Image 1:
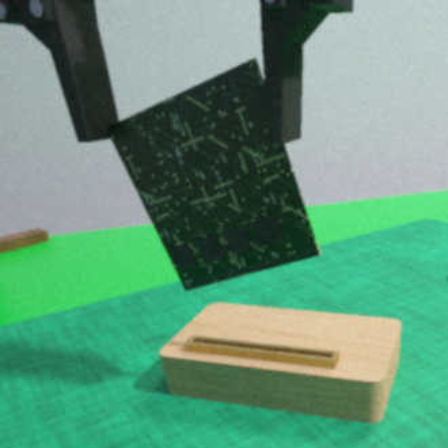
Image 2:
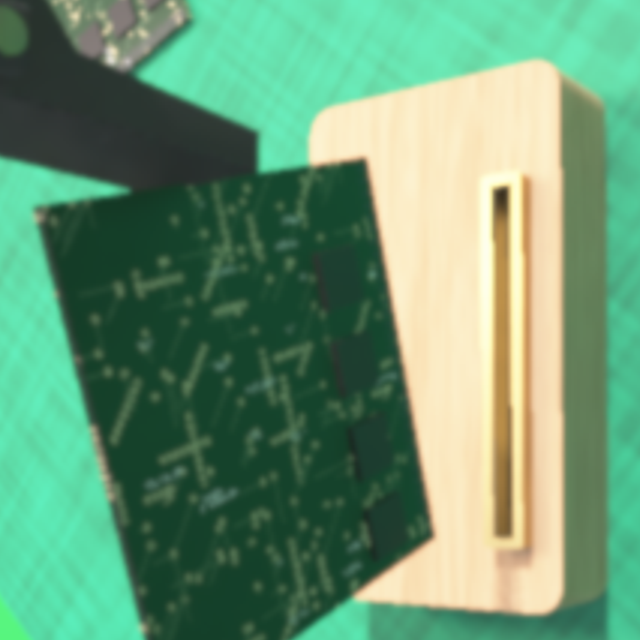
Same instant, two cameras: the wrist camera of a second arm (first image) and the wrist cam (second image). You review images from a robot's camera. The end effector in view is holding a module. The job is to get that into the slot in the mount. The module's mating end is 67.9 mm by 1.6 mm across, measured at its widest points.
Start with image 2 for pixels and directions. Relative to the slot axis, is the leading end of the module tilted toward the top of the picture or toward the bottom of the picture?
Up
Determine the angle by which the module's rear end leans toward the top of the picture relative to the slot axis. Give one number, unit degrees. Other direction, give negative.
-17
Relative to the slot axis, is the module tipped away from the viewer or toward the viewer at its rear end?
Toward
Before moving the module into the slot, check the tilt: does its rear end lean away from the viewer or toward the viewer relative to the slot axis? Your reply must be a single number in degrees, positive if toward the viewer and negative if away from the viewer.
3
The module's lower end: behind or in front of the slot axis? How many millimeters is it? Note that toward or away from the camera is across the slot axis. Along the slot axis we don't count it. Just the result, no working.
Behind, 0.6 mm
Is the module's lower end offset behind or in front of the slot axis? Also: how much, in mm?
Behind, 0.6 mm
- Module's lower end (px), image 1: [249, 274]
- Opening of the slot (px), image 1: [259, 346]
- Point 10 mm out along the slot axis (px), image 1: [257, 327]
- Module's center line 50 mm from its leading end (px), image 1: [197, 149]
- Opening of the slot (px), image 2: [501, 361]
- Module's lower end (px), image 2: [400, 355]
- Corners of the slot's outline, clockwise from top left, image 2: [492, 187], [509, 184], [511, 536], [494, 535]
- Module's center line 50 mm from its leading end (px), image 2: [206, 438]
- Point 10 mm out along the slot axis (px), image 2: [476, 357]
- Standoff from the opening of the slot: 34.9 mm
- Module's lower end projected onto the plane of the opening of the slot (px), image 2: [498, 368]
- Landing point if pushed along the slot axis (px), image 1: [257, 345]
